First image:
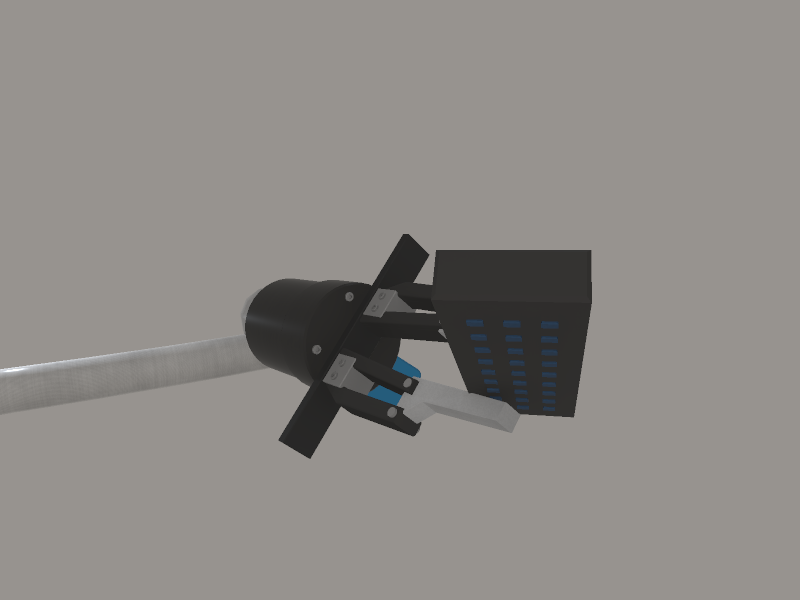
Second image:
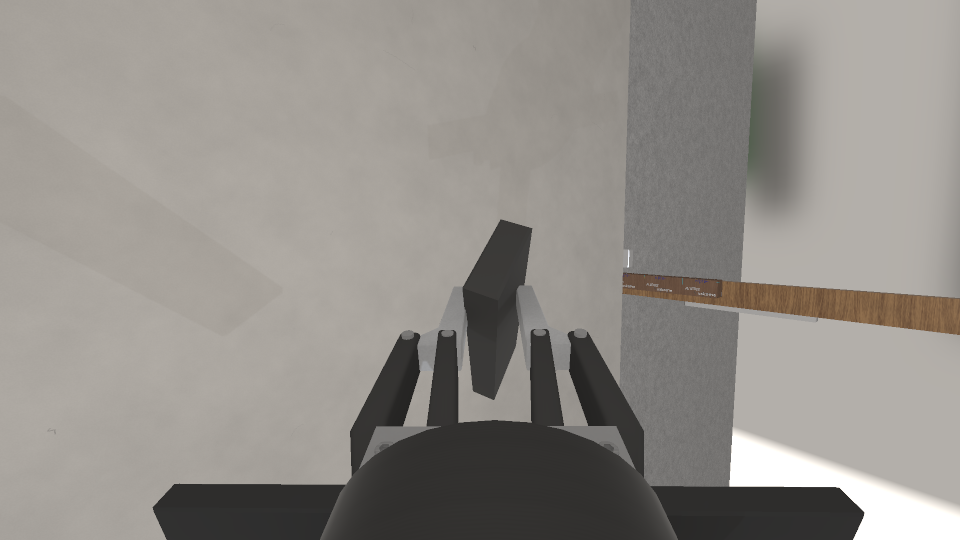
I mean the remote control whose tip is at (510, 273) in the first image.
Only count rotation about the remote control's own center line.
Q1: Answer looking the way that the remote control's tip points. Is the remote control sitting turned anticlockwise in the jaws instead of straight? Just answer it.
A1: no
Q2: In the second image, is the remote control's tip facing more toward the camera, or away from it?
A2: away
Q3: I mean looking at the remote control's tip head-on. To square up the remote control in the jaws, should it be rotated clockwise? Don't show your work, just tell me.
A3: yes
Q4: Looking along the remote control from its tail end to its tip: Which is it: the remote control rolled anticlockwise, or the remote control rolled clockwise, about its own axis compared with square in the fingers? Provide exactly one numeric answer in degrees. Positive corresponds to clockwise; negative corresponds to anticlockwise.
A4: 23
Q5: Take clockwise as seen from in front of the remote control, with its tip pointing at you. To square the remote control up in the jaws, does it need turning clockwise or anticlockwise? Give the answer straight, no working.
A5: clockwise
